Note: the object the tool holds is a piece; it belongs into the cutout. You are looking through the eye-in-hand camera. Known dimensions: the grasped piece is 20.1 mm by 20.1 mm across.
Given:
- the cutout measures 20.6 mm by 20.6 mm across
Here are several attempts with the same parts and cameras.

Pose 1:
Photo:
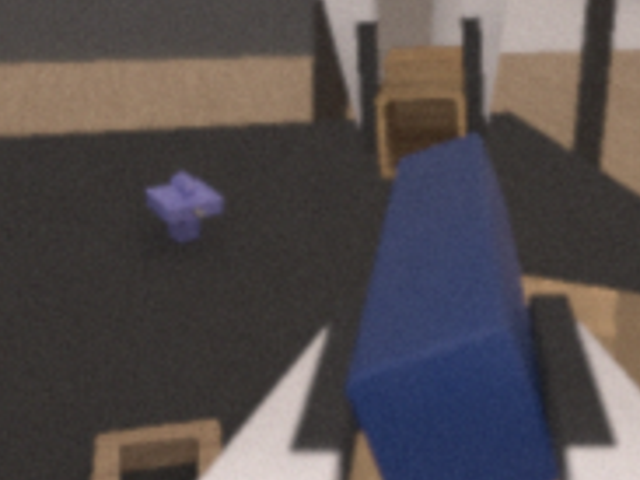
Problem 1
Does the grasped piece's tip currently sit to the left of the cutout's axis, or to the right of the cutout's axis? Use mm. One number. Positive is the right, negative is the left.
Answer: 8.1

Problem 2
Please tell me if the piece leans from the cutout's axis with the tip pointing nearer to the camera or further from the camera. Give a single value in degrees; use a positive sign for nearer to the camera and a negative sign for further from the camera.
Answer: -4

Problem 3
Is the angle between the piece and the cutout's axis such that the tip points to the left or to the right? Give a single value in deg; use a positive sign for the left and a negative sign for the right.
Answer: 0

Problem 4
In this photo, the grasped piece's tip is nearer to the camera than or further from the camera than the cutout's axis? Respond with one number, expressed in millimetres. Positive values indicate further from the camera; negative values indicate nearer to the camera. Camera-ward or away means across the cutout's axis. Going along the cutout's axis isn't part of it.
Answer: -1.2

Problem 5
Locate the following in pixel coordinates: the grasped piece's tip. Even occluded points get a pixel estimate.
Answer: [452, 186]

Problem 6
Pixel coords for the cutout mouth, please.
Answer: [421, 135]

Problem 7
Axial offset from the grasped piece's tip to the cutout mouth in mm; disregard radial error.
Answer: Hard to tell at this size: roughly 28 to 53 mm. A closer look would help.

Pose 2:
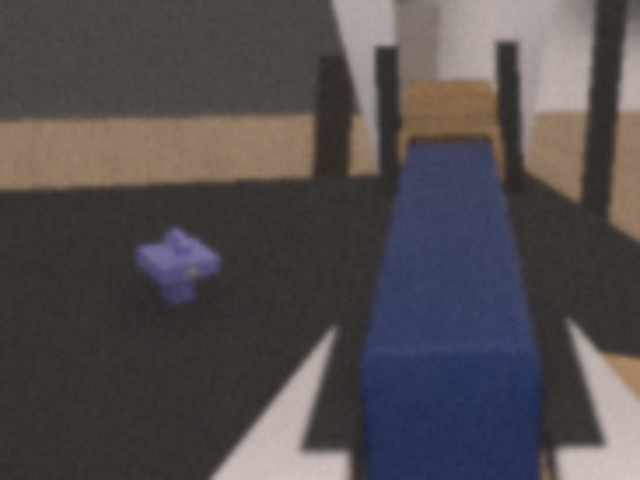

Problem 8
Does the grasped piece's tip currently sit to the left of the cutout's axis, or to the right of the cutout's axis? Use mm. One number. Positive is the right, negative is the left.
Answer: 0.0

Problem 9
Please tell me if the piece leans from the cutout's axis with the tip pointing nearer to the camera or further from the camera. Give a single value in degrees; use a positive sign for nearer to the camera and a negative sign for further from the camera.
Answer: 0

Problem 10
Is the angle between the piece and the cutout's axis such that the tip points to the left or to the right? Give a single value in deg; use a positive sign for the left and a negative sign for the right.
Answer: 0

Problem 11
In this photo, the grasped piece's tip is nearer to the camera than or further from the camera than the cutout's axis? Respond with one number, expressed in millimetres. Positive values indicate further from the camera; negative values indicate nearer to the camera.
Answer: 0.0

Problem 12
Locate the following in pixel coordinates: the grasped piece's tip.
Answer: [451, 186]

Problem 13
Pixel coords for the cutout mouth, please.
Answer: [451, 176]

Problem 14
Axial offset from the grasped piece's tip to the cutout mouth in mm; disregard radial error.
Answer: Hard to tell at this size: roughly 0 to 17 mm. A closer look would help.

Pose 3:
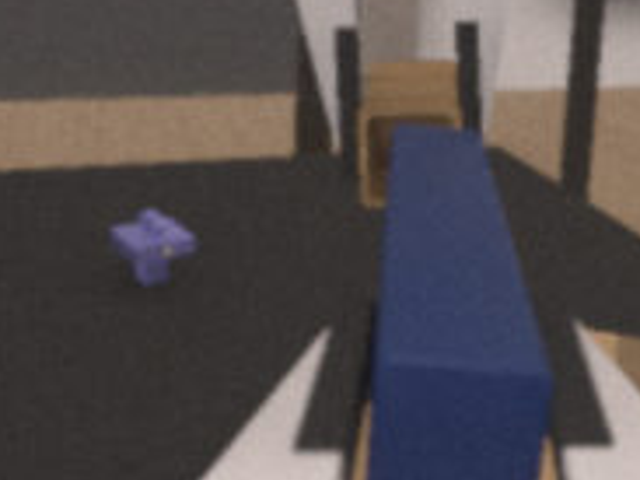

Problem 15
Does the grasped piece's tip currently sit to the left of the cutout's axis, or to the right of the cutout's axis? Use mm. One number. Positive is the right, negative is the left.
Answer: 5.4

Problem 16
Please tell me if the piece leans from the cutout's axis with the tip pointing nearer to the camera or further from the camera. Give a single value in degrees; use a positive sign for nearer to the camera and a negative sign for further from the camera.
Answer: 2

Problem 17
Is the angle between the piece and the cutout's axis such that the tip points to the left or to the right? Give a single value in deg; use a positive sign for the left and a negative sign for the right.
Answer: 2

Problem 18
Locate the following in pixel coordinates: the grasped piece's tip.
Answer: [433, 169]

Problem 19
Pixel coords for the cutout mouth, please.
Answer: [410, 157]

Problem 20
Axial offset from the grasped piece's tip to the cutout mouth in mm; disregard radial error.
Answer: Hard to tell at this size: roughly 0 to 19 mm. A closer look would help.

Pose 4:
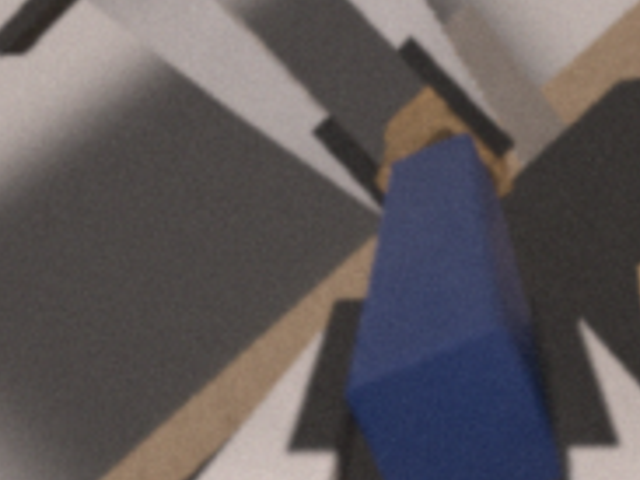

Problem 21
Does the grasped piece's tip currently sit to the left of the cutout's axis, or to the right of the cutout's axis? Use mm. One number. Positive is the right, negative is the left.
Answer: 0.3

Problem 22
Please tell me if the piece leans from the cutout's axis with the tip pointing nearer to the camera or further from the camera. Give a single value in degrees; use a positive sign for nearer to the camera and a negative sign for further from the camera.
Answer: 0

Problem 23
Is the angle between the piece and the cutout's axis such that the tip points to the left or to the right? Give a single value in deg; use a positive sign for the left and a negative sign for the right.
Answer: 1

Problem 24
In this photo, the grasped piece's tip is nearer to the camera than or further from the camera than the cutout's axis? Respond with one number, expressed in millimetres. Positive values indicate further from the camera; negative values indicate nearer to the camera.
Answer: -2.1

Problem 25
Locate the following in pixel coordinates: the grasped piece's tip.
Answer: [445, 186]

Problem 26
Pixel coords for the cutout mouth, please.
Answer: [444, 182]

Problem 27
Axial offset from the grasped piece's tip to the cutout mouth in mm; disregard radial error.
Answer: Hard to tell at this size: roughly 0 to 19 mm. A closer look would help.
